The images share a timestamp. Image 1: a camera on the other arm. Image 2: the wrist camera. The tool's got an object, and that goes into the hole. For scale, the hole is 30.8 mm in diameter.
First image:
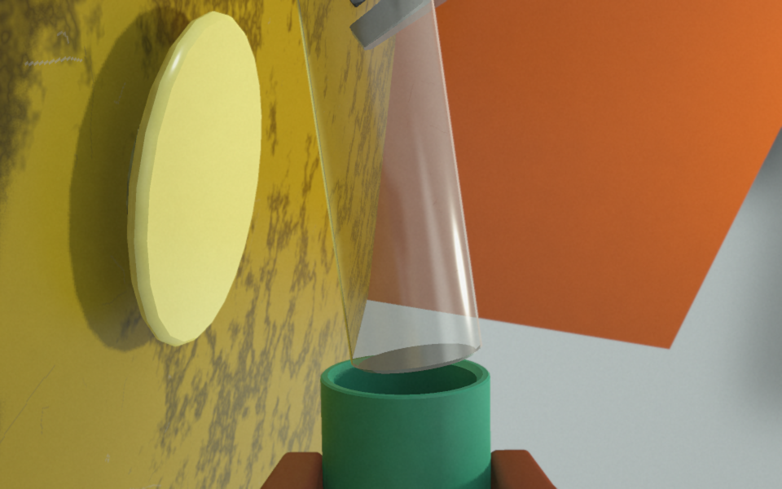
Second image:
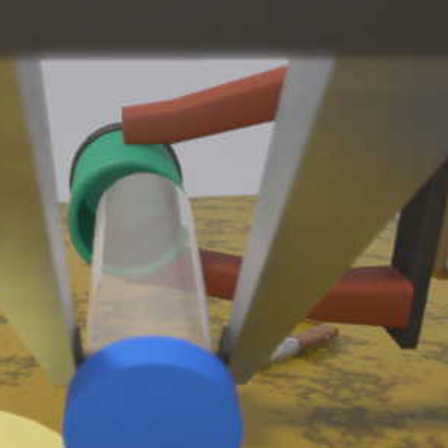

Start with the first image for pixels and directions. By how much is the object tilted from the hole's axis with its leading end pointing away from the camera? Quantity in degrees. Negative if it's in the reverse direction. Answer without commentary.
-1.5
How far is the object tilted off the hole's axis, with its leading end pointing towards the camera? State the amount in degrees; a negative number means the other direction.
1.5
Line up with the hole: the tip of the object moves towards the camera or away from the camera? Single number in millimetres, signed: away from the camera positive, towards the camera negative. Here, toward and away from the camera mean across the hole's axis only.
4
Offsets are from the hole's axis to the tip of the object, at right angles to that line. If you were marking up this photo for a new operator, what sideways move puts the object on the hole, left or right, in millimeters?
Left, 3 mm
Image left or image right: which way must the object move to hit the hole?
Image left
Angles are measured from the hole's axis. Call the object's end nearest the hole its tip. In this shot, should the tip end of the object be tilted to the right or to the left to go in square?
It should be tilted to the left.
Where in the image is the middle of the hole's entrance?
[405, 372]
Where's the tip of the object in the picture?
[417, 357]
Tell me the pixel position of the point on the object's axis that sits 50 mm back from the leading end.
[382, 117]
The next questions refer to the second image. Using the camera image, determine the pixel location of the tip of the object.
[144, 217]
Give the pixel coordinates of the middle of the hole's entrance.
[129, 221]
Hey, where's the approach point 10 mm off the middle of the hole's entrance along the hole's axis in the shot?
[130, 232]
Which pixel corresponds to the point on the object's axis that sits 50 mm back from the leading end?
[147, 309]
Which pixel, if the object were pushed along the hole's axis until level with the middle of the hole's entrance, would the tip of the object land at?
[143, 213]
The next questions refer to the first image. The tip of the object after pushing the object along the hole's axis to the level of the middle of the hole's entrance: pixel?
[417, 377]
